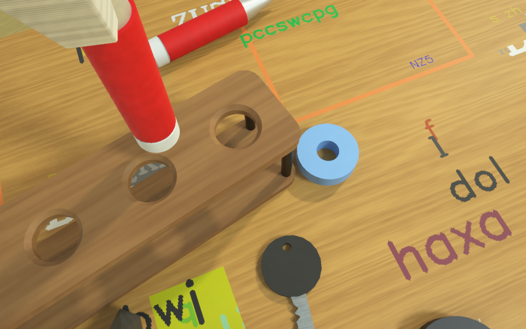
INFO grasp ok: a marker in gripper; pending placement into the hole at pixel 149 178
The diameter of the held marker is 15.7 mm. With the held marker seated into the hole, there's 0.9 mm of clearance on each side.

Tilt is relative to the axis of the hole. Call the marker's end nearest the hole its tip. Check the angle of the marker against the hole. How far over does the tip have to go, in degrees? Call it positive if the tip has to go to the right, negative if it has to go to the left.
+3°
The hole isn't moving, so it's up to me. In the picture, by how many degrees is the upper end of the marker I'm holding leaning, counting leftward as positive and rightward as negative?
-3°
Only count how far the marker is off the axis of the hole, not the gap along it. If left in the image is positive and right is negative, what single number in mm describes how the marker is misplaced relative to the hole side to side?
-5.4 mm
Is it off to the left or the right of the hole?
right
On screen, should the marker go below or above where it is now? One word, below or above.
below
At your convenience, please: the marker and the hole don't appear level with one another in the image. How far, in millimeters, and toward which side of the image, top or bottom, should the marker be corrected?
Toward the bottom, 12.7 mm
